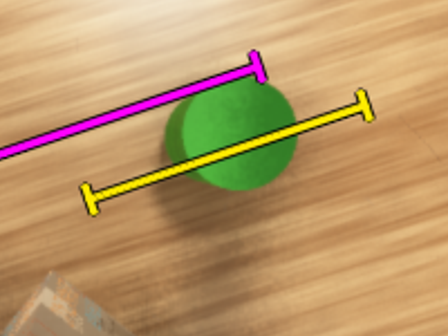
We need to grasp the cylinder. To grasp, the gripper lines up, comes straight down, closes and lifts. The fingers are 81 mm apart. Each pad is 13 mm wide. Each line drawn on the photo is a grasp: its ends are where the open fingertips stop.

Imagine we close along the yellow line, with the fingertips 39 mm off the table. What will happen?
It's held firmly, and lifts cleanly.
